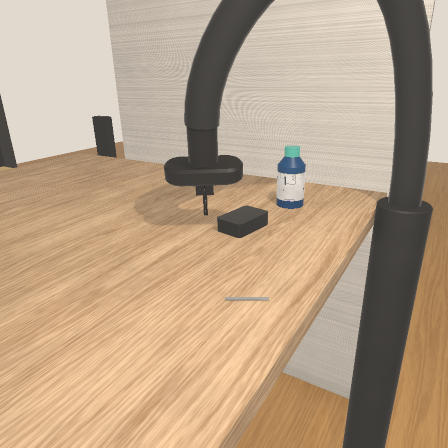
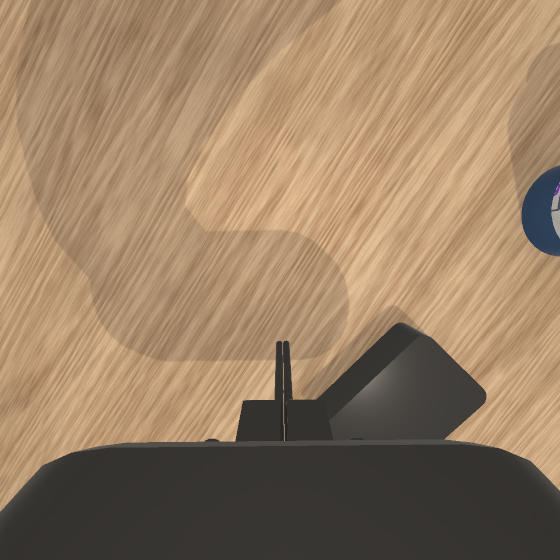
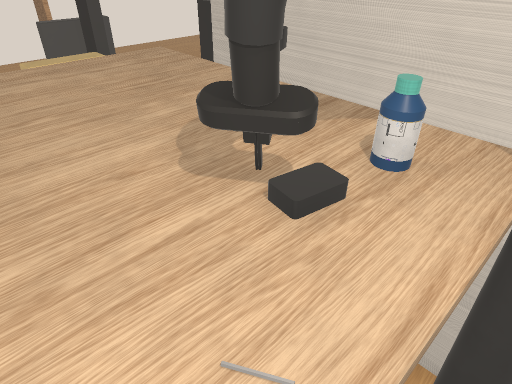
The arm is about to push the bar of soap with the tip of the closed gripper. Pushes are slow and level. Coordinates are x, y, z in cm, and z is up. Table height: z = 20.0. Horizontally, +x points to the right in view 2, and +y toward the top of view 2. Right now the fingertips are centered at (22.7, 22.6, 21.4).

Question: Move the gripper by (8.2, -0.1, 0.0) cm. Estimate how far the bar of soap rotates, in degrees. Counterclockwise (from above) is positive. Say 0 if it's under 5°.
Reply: -28
